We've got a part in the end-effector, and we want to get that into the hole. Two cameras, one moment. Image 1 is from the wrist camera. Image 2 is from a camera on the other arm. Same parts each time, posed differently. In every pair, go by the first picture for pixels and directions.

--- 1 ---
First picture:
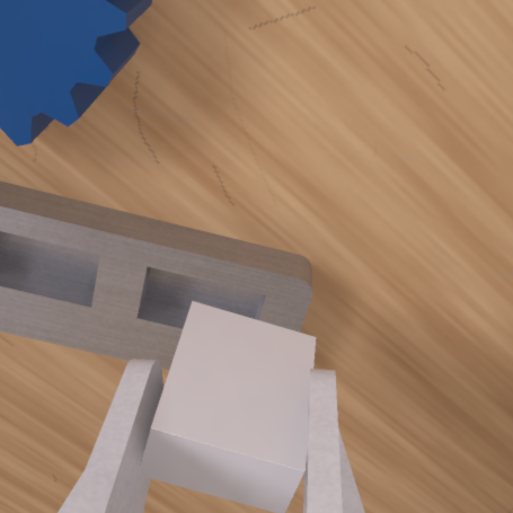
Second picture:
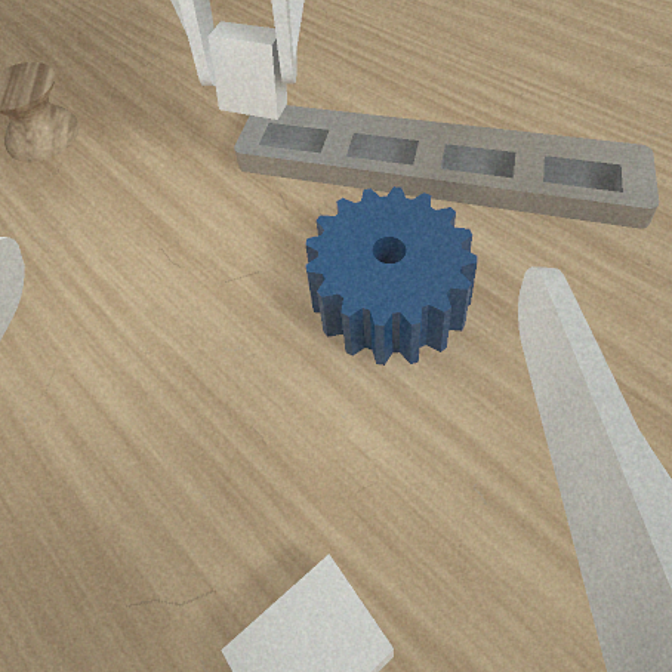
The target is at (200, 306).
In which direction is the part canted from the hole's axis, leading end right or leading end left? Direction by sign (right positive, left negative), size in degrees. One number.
3
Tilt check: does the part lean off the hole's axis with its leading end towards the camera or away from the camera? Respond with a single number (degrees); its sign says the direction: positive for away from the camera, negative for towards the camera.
-5
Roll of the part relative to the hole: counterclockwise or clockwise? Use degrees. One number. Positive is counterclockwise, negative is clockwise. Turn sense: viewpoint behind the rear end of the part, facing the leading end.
-2
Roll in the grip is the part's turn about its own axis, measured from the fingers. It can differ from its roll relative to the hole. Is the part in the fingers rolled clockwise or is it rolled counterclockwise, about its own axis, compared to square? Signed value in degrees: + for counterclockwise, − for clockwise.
-15
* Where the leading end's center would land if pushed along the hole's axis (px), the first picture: (255, 273)
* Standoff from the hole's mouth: 0.0217 m

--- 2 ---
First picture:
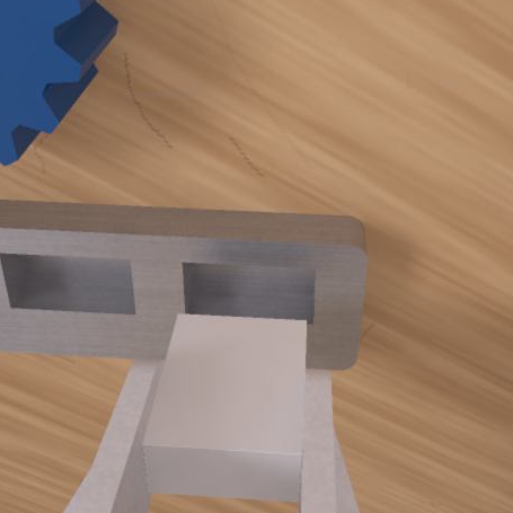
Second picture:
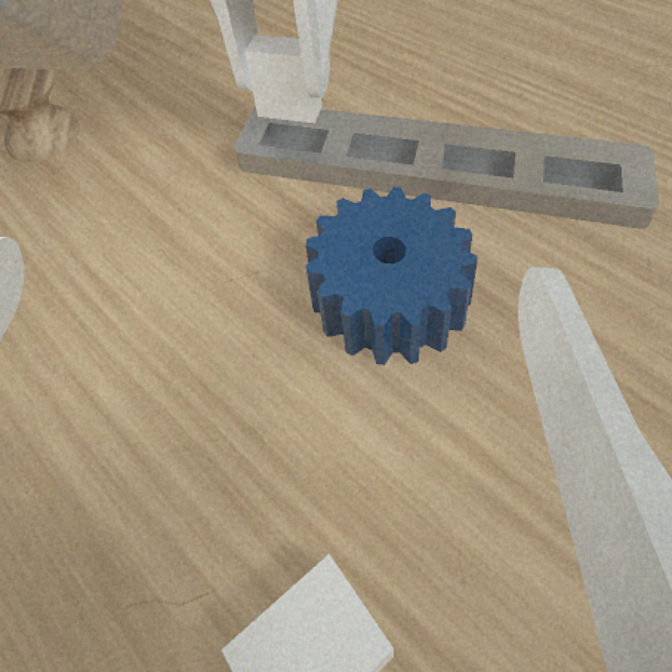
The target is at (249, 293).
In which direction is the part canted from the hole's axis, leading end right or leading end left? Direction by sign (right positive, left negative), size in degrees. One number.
0
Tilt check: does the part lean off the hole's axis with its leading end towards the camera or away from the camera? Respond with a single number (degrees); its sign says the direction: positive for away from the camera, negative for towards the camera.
0
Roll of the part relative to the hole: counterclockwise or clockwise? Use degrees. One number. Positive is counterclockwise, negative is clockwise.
0
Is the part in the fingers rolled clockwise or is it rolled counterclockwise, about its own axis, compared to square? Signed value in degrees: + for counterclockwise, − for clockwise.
0
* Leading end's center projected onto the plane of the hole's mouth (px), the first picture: (249, 293)
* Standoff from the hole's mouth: 0.0123 m

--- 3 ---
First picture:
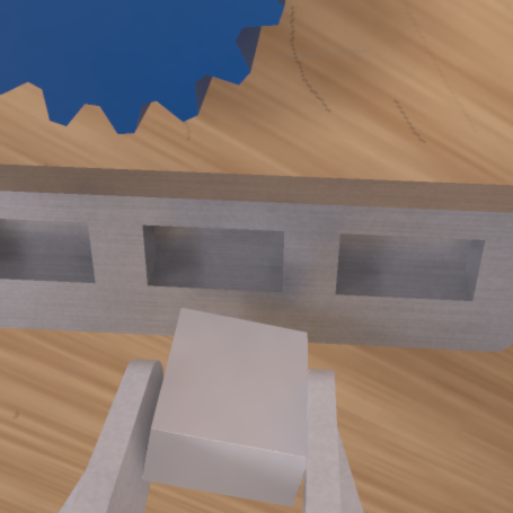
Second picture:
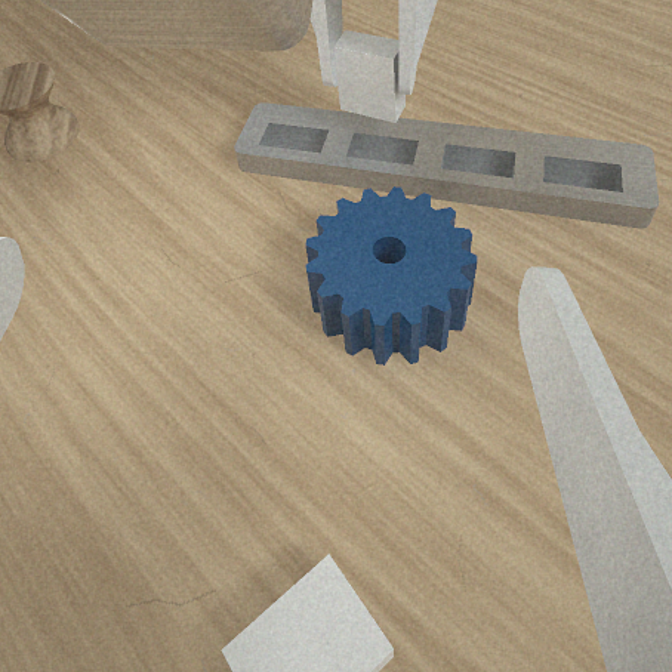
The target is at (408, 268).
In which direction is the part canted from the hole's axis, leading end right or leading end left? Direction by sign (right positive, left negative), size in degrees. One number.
-1
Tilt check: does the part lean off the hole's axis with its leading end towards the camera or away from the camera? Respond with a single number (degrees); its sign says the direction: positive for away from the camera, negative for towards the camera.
2
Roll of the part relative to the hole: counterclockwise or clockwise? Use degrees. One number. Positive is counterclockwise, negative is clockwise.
-11
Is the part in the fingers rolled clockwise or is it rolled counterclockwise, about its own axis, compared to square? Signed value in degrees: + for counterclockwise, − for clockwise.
-11
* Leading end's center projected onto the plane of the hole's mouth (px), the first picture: (244, 307)
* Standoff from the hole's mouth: 0.0095 m

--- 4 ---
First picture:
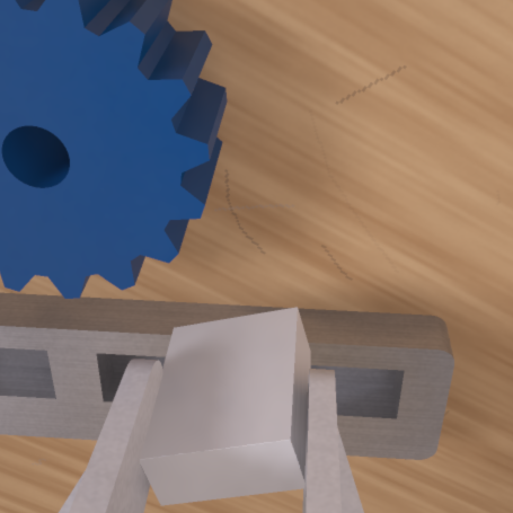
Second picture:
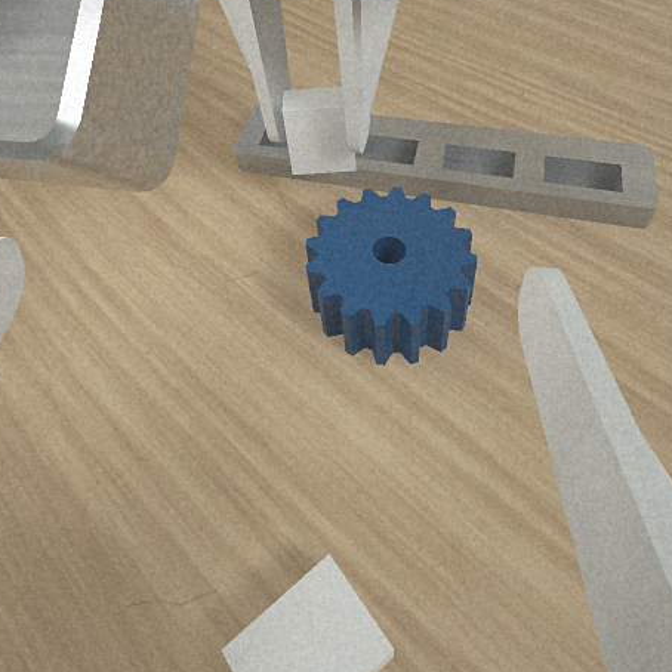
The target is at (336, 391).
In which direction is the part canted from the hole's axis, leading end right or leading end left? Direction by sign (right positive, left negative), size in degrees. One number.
0
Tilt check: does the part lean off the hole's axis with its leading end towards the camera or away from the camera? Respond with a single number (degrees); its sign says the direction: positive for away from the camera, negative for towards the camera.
0
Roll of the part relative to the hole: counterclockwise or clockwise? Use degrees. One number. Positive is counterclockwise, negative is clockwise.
16
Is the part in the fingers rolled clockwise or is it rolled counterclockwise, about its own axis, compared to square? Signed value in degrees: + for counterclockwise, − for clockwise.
16
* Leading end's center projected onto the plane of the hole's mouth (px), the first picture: (246, 310)
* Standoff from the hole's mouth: 0.0076 m

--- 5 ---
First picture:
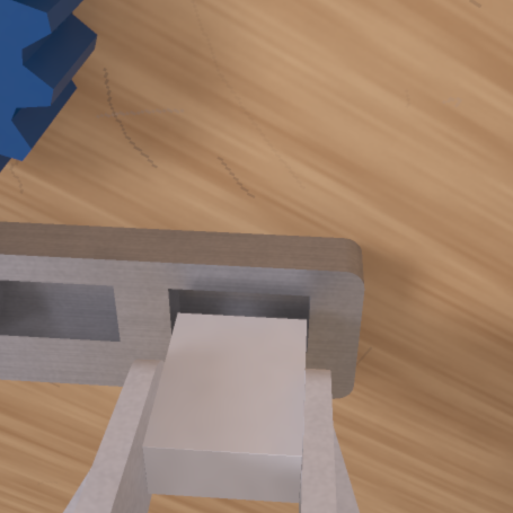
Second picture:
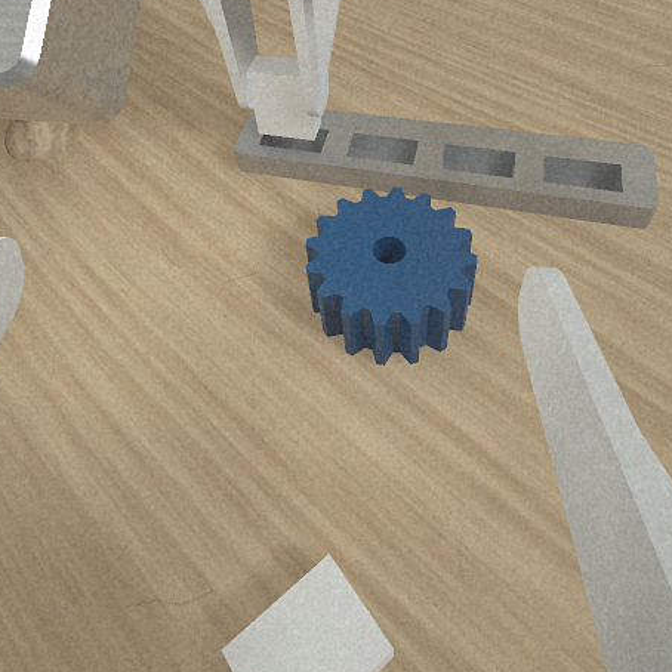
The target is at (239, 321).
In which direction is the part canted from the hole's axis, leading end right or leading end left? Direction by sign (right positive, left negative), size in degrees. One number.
0
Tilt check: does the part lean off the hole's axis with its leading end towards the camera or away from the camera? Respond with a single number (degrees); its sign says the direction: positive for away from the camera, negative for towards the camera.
0
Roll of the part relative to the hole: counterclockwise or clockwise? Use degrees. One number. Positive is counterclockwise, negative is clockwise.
0
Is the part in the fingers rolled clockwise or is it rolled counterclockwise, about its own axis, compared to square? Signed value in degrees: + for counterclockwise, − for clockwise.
0
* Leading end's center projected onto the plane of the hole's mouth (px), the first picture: (244, 321)
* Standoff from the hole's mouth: 0.0042 m

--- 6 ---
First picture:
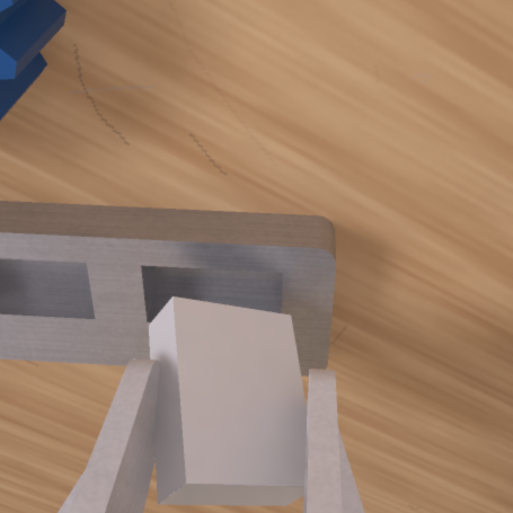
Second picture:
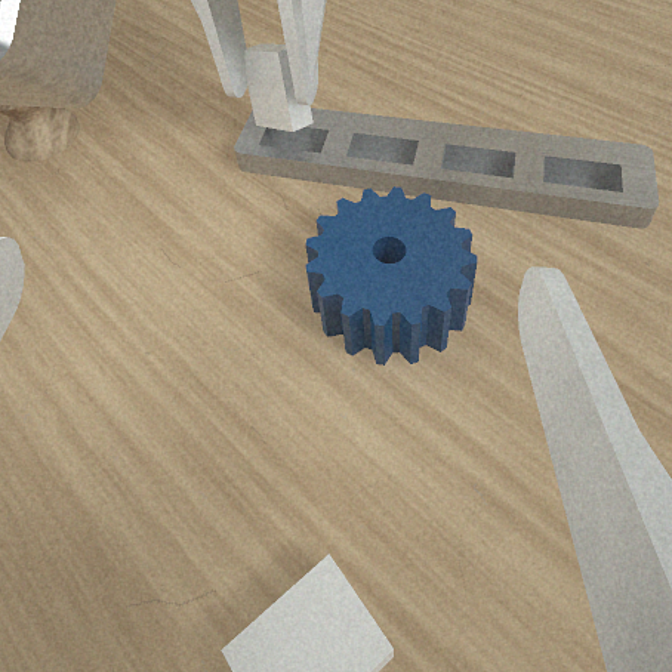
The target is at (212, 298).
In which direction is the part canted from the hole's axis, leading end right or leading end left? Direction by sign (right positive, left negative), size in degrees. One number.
-15
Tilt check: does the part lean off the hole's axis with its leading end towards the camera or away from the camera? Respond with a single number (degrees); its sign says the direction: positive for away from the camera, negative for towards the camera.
-20
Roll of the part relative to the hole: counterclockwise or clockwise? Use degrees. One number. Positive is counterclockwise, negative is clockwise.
-28
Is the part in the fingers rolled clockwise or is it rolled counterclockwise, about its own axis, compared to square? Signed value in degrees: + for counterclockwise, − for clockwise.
-30
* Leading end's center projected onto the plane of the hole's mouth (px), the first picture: (226, 291)
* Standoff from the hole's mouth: 0.0073 m
